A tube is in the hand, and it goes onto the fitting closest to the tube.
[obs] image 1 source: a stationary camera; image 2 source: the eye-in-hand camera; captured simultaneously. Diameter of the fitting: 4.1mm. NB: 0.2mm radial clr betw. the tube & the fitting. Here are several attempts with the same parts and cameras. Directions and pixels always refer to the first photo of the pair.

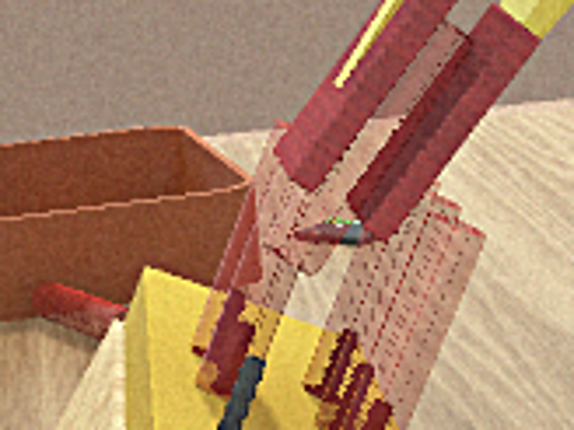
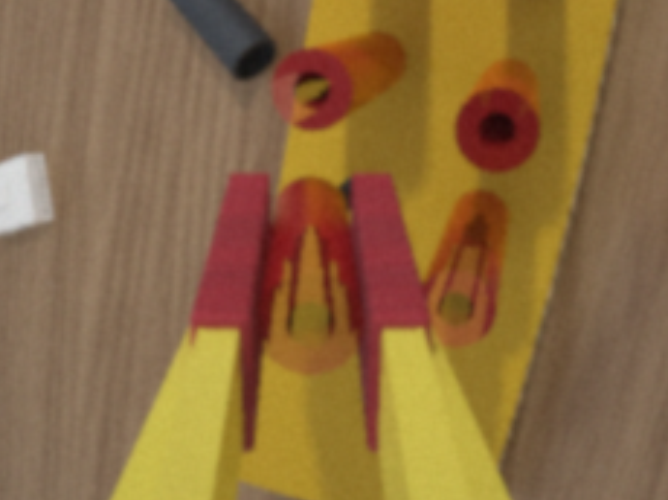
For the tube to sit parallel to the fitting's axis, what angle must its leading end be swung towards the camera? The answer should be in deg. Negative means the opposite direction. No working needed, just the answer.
-5.6
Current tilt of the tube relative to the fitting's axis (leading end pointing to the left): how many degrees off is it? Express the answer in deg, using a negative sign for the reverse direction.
13.3
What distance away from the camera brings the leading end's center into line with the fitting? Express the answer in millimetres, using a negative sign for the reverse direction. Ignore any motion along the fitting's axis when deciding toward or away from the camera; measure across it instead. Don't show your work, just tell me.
-3
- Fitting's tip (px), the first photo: [257, 358]
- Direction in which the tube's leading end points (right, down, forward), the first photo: [-0.57, 0.81, 0.16]

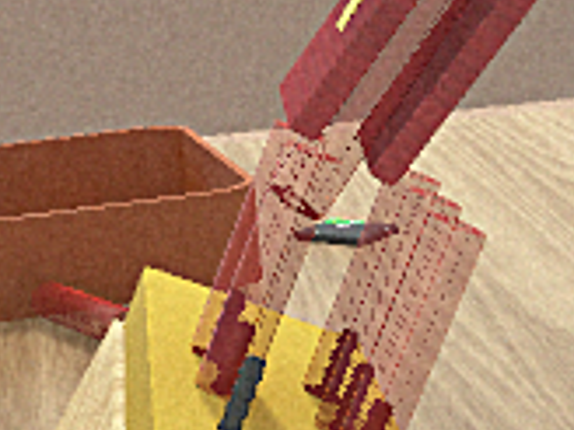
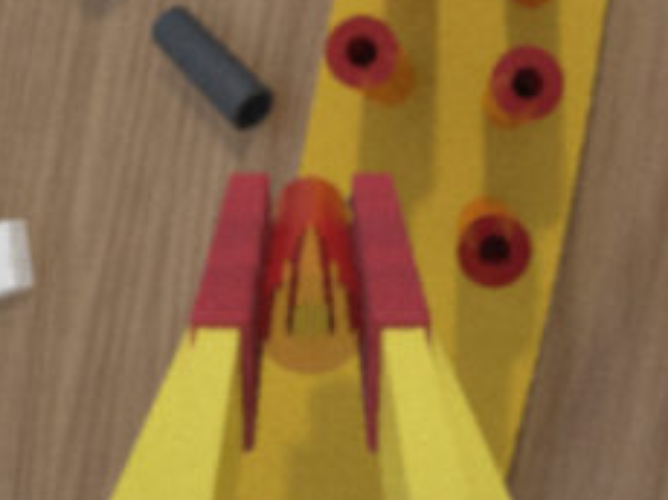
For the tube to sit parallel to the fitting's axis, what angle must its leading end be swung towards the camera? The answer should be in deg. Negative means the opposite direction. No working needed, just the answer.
6.0
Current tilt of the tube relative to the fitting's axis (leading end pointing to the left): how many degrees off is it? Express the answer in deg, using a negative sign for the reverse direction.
12.4
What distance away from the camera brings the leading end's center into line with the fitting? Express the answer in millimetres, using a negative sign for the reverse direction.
1
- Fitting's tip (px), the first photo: [257, 358]
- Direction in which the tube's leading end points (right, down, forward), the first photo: [-0.55, 0.76, 0.35]

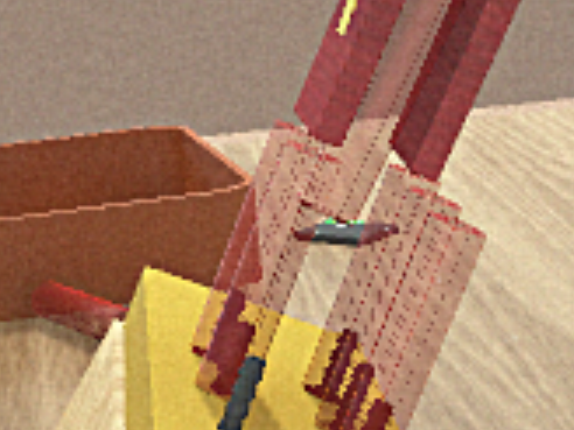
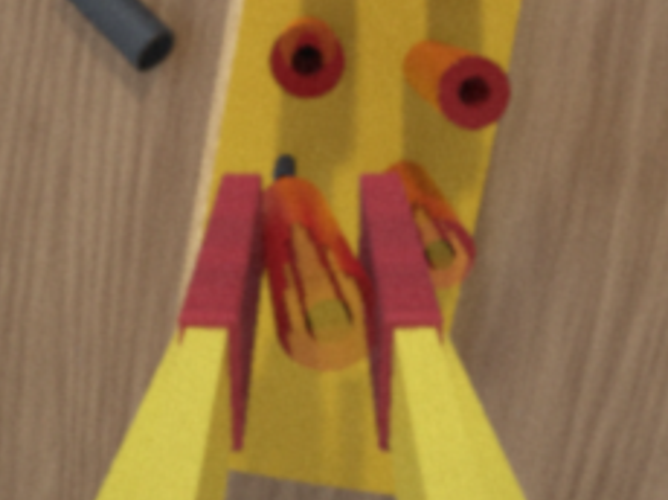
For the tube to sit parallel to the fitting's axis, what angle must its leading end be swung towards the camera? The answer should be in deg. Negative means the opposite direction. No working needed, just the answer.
-2.4
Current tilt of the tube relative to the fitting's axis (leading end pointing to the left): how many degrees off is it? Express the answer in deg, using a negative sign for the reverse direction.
5.0
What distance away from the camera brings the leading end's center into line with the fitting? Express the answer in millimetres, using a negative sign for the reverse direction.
-1
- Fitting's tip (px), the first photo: [257, 358]
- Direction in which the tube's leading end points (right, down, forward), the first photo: [-0.44, 0.87, 0.23]
